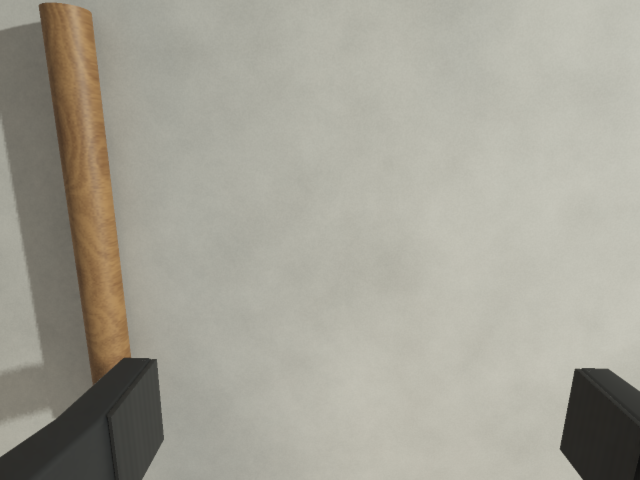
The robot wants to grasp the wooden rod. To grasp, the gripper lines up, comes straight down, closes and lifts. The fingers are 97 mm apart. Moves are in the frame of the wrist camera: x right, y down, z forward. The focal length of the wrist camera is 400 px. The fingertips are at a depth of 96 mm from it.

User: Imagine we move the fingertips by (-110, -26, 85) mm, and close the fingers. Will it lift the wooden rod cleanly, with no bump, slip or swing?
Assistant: Yes
